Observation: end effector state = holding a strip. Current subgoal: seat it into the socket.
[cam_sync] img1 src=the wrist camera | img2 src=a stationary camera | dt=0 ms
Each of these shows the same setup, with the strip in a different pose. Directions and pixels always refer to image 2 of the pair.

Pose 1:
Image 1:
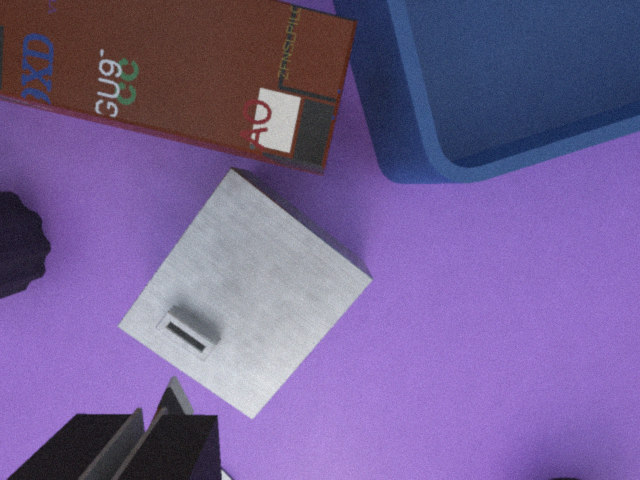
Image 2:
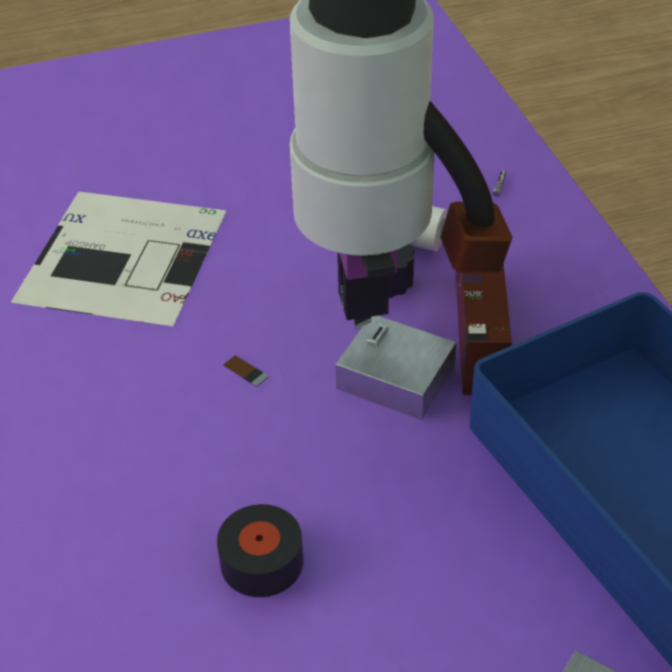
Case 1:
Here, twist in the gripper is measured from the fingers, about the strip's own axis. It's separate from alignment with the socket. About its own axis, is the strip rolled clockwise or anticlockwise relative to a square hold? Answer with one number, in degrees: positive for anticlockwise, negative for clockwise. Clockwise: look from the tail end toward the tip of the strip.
18
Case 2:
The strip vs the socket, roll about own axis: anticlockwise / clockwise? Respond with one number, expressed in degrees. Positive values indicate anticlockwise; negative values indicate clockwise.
-34
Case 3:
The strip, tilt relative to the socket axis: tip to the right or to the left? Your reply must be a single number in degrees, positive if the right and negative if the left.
1
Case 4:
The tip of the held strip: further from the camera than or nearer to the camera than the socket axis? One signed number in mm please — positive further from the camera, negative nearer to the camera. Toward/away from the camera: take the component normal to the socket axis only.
-4.9

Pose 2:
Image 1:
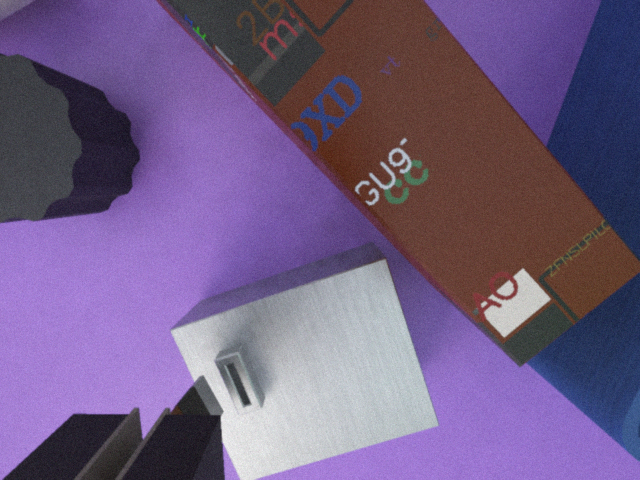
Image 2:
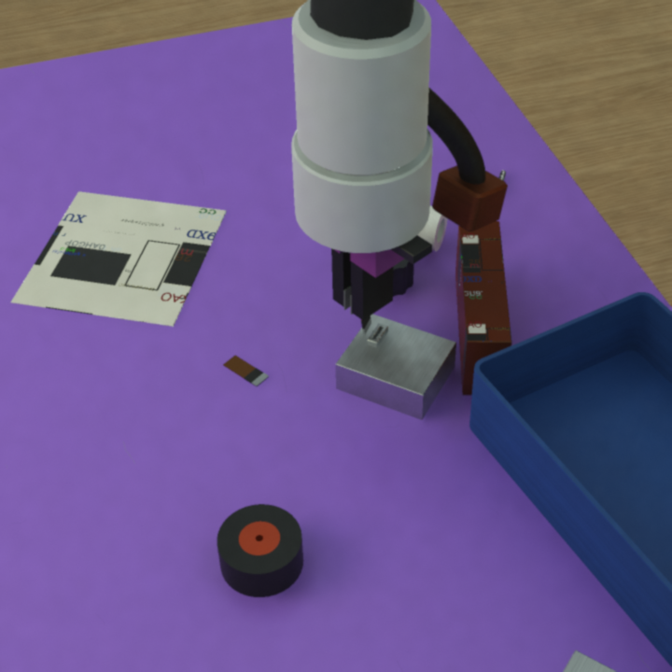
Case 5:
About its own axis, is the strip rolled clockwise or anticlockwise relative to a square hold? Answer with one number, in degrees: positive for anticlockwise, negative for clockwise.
25
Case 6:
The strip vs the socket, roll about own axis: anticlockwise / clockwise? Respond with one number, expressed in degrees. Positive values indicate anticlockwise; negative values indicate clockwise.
5
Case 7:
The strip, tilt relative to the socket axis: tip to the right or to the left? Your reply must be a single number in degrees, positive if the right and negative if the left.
8
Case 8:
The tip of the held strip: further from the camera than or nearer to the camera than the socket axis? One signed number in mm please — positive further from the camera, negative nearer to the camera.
3.0
